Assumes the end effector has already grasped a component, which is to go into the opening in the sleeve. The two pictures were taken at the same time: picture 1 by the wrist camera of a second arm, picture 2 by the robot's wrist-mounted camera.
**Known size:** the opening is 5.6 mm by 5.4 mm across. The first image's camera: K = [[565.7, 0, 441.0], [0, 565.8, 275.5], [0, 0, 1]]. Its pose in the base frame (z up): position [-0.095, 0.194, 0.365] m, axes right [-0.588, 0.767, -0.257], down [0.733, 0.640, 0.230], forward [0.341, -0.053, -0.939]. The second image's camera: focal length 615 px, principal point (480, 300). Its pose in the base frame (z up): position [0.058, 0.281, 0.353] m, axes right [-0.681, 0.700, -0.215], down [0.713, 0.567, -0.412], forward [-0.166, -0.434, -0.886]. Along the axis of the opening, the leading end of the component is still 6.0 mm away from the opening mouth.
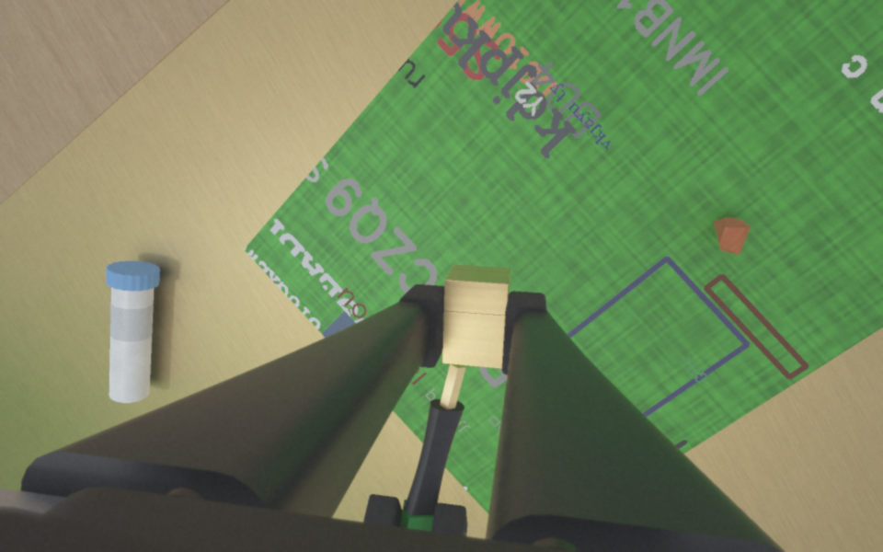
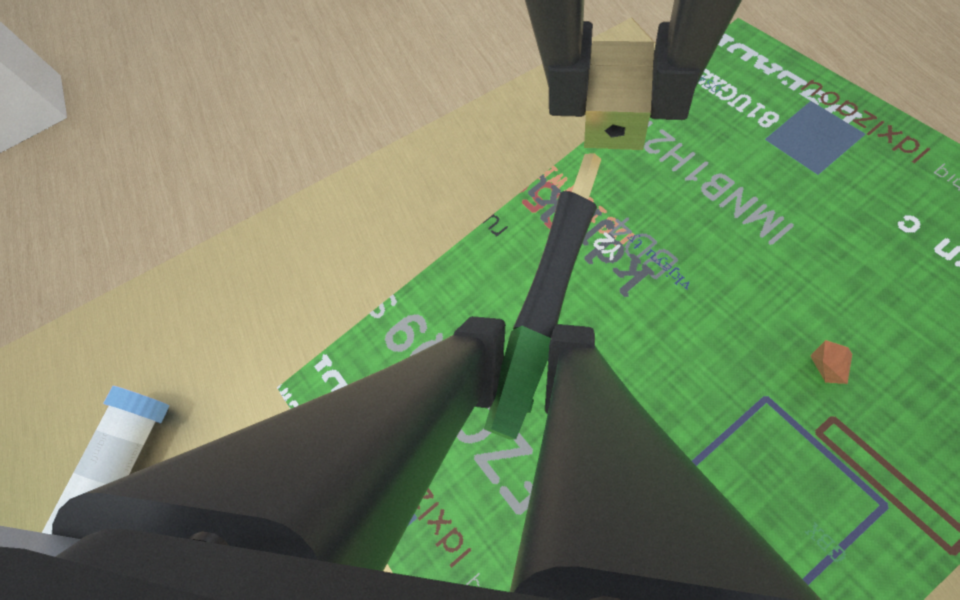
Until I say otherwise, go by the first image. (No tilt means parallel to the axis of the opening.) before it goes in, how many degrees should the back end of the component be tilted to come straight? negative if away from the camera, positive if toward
+1.9°
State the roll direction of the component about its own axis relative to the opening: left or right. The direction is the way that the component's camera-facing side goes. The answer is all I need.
Right
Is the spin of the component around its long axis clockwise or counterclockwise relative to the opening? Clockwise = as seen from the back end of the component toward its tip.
Clockwise
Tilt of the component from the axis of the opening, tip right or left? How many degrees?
Right, 11.5°
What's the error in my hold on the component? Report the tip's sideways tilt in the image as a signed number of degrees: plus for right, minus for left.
11.5°
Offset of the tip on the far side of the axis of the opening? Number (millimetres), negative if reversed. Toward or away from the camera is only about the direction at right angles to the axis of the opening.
4.9
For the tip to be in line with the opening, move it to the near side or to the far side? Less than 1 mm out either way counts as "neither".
Near side
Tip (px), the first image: (458, 364)
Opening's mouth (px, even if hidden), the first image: (475, 353)
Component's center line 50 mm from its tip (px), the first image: (423, 497)
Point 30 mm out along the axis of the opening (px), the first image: (471, 444)
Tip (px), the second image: (592, 157)
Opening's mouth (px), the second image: (615, 131)
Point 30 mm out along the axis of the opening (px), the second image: (608, 227)
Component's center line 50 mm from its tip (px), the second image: (538, 319)
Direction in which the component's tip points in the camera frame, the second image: [0.33, -0.89, 0.30]
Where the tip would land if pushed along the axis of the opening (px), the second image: (594, 140)
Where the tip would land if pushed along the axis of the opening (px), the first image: (458, 346)
